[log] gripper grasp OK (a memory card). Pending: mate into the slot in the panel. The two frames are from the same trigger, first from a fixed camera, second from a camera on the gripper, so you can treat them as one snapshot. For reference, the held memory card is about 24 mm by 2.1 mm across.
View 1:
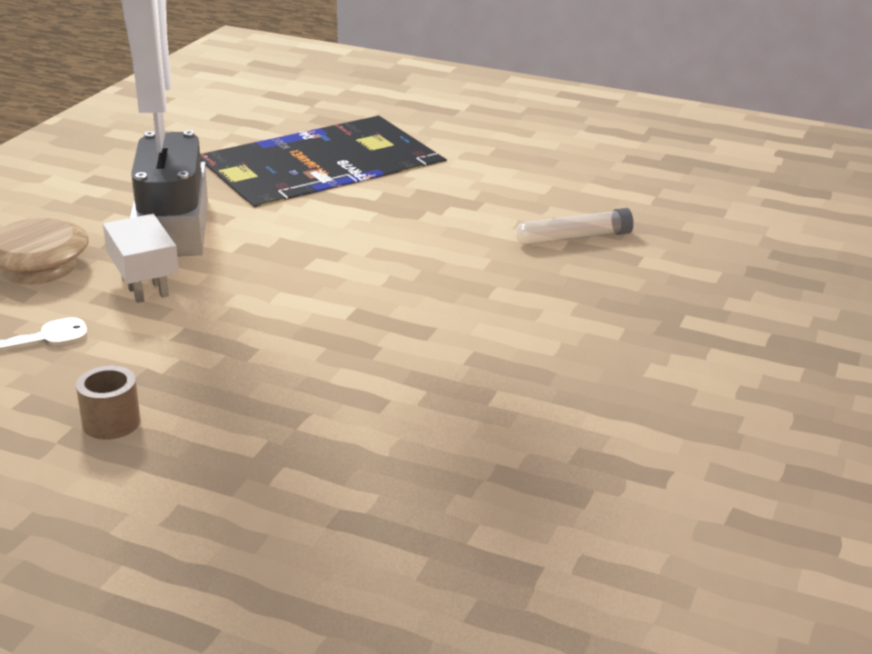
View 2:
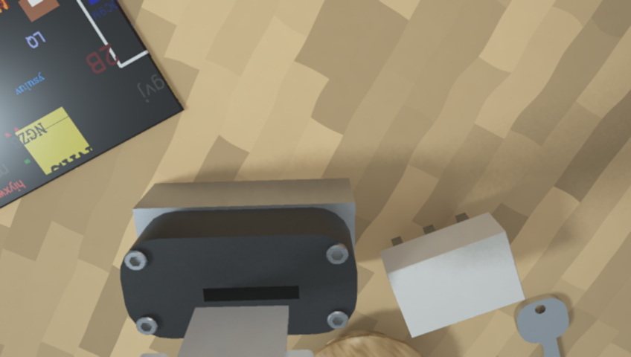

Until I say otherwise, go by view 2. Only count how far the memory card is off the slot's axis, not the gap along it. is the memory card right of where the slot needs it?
no
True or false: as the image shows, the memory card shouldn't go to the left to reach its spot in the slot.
True
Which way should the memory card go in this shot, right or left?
It should go right.
